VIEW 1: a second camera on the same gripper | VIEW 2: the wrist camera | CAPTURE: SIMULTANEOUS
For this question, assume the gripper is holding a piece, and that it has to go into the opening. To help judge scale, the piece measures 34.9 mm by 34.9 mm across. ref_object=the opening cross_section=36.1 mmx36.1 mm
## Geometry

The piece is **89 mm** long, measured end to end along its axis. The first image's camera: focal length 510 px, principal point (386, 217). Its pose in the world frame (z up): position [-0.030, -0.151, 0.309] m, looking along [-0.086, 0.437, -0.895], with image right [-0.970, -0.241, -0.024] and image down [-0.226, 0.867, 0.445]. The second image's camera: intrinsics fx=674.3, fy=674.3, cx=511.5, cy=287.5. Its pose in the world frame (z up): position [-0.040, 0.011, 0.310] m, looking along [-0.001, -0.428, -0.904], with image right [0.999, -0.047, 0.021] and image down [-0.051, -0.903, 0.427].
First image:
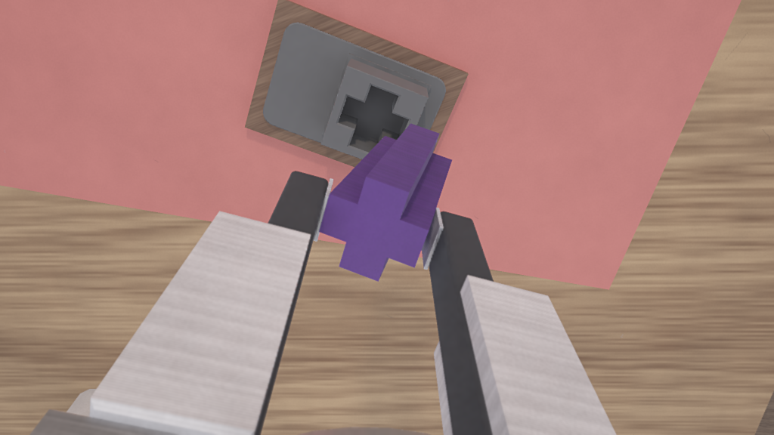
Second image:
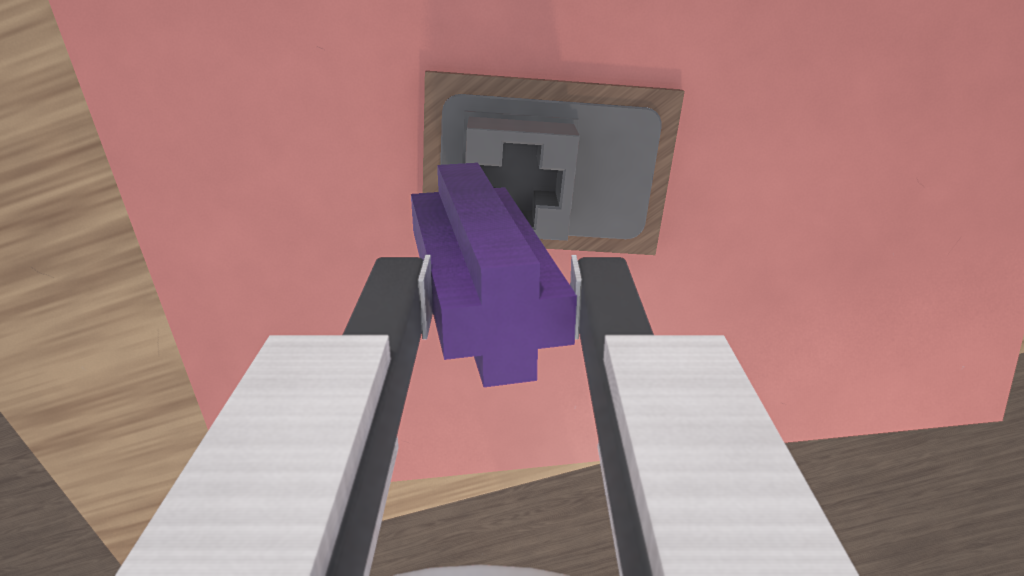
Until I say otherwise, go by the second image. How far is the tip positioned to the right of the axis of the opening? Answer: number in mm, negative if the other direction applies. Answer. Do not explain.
-23.5
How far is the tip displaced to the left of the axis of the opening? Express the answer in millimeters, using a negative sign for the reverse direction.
+23.5
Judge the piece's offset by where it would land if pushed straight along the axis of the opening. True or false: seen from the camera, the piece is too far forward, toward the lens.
True
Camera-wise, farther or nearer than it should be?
Nearer
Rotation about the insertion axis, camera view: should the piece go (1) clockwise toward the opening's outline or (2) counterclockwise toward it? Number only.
1
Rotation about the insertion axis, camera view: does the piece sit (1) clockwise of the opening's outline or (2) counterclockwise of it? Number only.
2
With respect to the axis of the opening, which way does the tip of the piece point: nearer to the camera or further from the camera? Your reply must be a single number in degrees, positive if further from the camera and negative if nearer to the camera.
-1
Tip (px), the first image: (413, 161)
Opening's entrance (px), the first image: (373, 121)
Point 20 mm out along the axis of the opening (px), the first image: (371, 132)
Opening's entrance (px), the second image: (519, 186)
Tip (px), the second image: (459, 209)
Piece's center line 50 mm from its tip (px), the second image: (483, 264)
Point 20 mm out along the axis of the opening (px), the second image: (520, 201)
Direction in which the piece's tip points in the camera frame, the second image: [-0.22, -0.44, 0.87]
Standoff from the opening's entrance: 37.8 mm
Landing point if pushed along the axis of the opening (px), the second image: (463, 180)
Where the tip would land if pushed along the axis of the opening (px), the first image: (412, 138)
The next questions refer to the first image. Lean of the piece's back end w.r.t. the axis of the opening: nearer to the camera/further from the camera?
Nearer
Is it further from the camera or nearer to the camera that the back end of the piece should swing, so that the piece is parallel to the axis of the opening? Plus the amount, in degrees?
Further, 4°
